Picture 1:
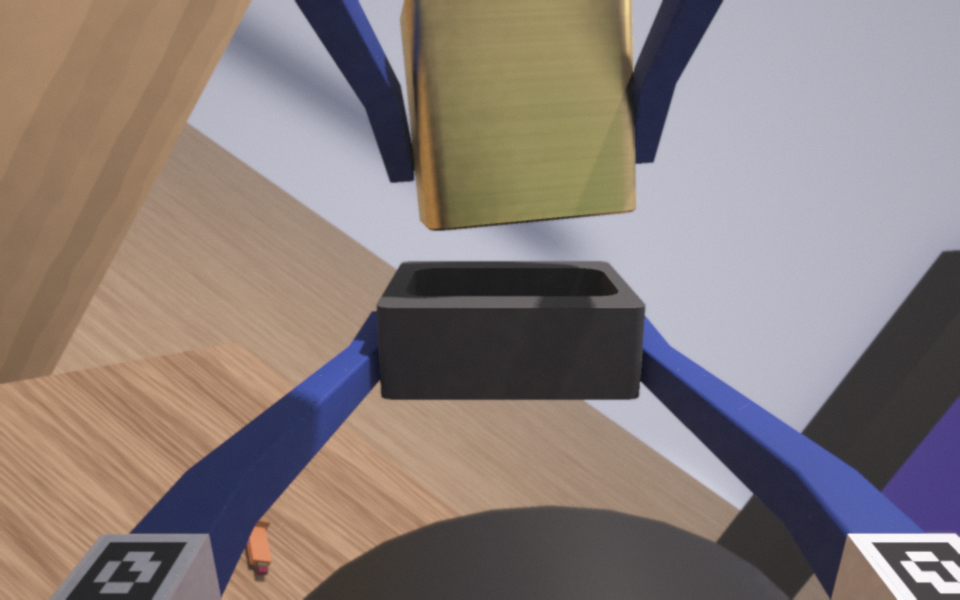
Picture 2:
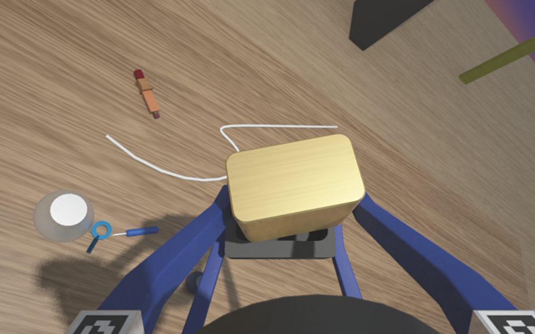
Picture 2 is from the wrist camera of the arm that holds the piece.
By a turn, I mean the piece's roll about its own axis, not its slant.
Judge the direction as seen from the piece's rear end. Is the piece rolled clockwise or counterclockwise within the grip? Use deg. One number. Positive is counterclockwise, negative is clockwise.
11
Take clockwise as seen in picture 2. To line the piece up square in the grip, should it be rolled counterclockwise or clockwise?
clockwise
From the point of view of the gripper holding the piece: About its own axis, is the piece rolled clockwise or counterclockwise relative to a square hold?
counterclockwise
